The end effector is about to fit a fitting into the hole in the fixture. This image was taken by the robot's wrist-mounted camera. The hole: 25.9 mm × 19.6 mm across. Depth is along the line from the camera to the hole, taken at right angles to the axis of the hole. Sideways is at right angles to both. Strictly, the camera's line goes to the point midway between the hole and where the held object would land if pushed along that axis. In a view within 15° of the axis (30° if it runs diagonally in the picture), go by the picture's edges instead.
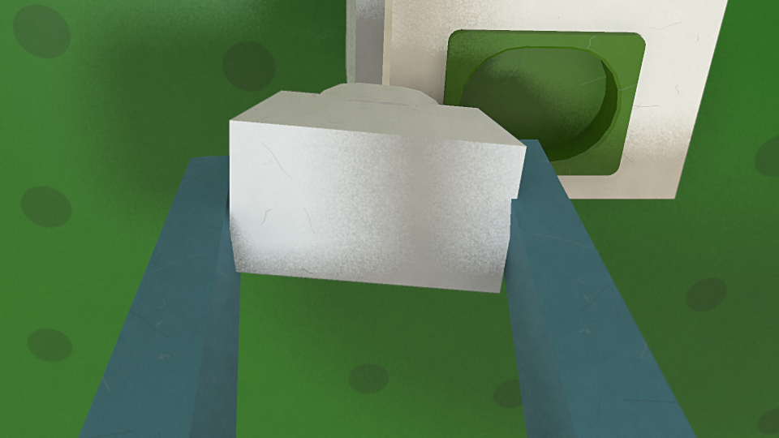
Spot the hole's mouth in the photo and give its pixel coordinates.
(539, 108)
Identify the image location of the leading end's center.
(376, 137)
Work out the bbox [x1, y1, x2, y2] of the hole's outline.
[459, 49, 618, 163]
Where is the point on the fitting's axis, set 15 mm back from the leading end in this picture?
(374, 174)
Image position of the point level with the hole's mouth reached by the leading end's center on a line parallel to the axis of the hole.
(375, 134)
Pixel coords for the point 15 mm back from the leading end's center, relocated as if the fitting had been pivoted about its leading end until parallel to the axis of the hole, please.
(382, 182)
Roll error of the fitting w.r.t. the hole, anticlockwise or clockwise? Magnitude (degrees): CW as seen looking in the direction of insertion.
Clockwise, 3°
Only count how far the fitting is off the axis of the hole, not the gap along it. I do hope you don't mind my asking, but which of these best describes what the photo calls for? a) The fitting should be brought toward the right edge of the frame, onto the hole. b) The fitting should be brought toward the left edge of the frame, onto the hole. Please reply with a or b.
a
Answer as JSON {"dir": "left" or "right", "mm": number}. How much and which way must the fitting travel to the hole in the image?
{"dir": "right", "mm": 25.9}
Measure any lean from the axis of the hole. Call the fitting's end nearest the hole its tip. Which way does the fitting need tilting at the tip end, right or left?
Left
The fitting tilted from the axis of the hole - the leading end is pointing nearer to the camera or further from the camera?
Further
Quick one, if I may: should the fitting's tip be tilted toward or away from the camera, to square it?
Toward
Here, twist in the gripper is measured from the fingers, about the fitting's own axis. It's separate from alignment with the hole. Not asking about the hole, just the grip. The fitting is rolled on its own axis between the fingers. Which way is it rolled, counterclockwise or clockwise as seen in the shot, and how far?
Clockwise, 7°
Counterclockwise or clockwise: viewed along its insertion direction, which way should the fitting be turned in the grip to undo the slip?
It should be turned counterclockwise in the grip.
